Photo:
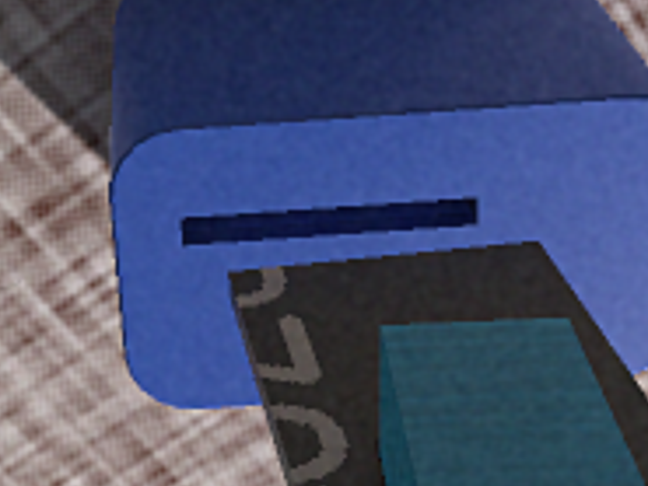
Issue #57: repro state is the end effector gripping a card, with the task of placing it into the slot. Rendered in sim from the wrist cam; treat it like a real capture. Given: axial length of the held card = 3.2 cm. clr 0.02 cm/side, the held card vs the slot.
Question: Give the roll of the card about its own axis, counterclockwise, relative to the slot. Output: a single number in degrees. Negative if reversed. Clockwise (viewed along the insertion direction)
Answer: -1
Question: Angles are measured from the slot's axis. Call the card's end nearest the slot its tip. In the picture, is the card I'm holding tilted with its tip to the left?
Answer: Yes
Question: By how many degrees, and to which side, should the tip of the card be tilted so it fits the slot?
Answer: 5° to the right
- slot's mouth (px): [329, 221]
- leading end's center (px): [383, 266]
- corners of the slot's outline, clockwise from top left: [180, 218], [478, 197], [477, 225], [182, 245]
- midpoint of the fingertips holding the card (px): [464, 463]
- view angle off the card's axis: 31°
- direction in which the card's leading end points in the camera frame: [-0.12, -0.48, 0.87]
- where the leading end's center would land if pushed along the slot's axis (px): [366, 206]
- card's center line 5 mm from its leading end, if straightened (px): [393, 298]
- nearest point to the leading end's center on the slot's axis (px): [344, 283]
